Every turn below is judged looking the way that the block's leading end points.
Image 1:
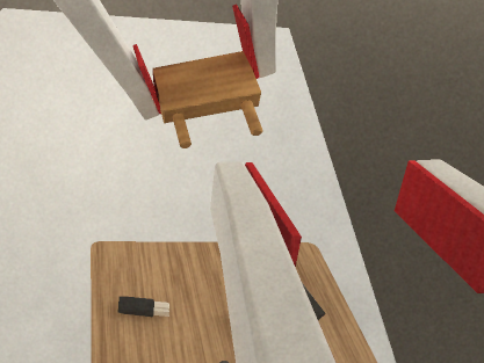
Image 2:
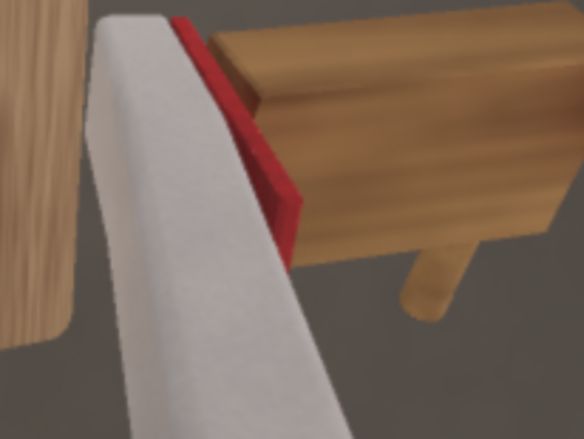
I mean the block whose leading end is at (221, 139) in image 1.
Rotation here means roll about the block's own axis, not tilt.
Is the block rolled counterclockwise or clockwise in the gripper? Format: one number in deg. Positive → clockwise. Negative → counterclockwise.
-12
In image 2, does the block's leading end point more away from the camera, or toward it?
away
